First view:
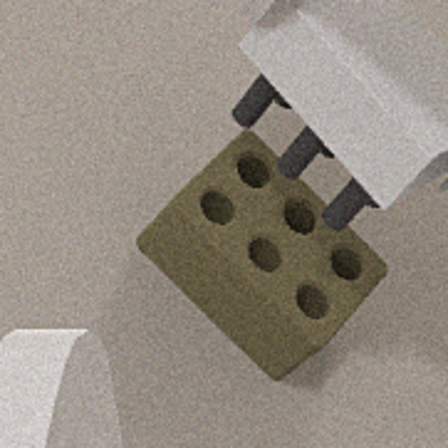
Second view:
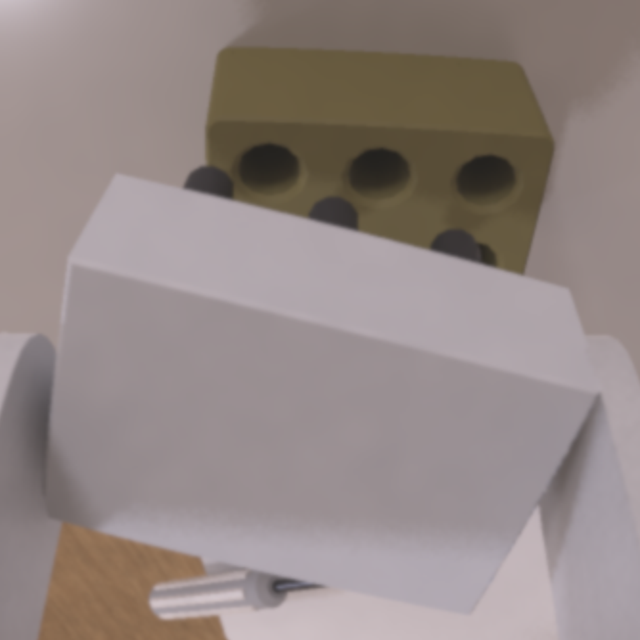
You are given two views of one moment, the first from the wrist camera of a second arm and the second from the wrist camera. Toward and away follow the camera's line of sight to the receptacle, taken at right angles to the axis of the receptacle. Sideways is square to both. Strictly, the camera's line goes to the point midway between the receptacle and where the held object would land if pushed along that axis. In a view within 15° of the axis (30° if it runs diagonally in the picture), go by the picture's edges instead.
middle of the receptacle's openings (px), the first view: (284, 234)
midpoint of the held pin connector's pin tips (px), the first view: (307, 158)
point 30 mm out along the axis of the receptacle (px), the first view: (369, 154)
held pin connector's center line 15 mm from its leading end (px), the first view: (353, 103)
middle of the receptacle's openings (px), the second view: (374, 222)
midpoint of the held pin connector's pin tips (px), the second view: (317, 272)
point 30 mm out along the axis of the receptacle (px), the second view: (392, 427)
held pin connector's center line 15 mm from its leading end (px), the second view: (308, 361)
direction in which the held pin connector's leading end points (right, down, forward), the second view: [0.16, -0.55, 0.82]
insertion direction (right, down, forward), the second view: [0.09, -0.69, 0.72]
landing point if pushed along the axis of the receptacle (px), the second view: (315, 188)
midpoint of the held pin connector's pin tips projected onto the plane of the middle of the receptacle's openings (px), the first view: (269, 195)
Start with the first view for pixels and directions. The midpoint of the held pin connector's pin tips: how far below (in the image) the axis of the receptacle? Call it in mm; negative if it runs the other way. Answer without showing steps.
-7.0
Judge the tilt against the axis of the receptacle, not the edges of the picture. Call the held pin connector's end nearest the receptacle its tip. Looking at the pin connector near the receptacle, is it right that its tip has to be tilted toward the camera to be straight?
No
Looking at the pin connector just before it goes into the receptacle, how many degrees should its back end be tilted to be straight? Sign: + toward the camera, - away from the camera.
+10°
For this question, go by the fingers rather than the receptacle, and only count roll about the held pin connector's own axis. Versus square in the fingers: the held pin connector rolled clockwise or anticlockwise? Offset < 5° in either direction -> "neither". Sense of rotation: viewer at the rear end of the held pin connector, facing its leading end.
clockwise
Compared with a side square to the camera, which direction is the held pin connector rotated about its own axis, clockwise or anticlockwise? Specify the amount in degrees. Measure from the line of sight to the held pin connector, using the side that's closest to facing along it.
14° clockwise
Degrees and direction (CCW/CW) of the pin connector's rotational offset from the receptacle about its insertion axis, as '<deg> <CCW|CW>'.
11 CW
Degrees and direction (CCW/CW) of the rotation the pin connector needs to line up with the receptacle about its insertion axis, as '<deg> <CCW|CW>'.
11 CCW
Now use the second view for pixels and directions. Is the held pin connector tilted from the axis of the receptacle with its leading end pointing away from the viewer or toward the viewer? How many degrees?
10° away
